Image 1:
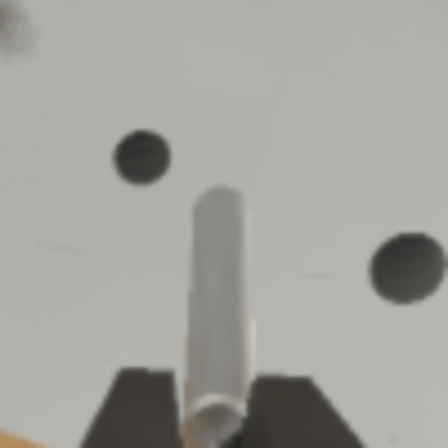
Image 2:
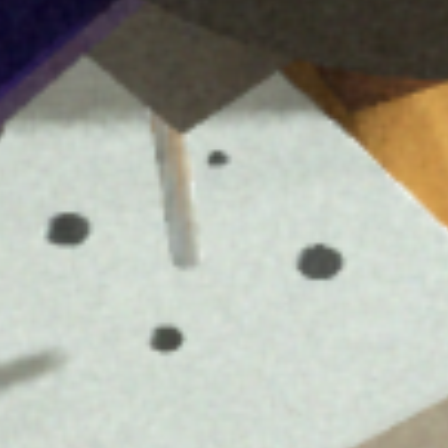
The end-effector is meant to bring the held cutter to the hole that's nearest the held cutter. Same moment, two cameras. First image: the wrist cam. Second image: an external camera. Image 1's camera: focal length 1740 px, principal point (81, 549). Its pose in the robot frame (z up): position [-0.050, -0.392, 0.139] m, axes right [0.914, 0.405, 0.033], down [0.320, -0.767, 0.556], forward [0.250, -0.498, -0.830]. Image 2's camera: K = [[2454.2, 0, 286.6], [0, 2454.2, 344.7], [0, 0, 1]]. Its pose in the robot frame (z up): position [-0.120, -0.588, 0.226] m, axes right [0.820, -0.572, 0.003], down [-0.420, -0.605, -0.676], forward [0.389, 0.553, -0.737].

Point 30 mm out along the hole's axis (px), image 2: (155, 139)
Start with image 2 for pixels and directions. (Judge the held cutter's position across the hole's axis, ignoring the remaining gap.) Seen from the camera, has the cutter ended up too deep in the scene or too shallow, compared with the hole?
Too deep
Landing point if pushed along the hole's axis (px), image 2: (189, 313)
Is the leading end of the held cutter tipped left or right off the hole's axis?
Right
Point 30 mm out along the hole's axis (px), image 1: (176, 363)
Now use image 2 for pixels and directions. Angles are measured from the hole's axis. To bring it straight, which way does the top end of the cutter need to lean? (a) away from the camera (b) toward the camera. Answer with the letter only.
a
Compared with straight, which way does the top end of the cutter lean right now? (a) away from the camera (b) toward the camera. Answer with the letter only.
b
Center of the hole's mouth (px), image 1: (142, 158)
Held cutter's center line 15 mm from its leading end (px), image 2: (174, 167)
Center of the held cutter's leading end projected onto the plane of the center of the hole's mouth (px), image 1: (208, 160)
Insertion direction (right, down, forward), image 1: [-0.03, -0.56, 0.83]
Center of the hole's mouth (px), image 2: (165, 338)
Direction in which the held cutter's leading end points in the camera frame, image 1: [0.07, -0.55, 0.83]
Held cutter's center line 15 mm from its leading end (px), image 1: (219, 313)
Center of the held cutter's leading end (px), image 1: (221, 211)
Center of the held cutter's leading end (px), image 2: (187, 258)
